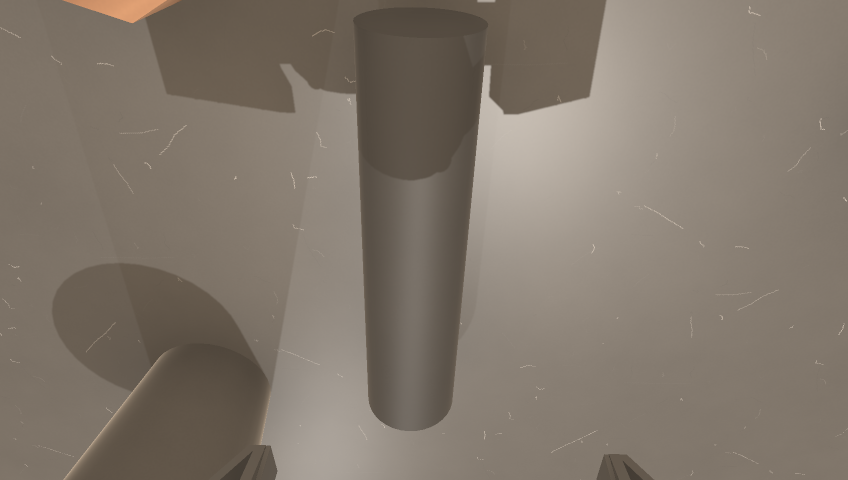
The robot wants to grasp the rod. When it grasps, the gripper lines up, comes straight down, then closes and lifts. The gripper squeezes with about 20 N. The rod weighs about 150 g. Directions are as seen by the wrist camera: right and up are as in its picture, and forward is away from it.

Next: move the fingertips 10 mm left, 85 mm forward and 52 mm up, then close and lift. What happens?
It's held firmly, and lifts cleanly.

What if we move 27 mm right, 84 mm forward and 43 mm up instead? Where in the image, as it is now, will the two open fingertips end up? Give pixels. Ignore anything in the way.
(413, 244) and (597, 247)

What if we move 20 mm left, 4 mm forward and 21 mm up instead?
(186, 353) and (499, 359)

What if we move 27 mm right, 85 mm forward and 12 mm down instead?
(414, 396) and (597, 401)

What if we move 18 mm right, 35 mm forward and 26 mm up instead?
(375, 307) and (622, 312)

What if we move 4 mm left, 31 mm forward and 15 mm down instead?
(292, 466) and (545, 473)

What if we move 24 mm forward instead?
(301, 419) and (567, 425)
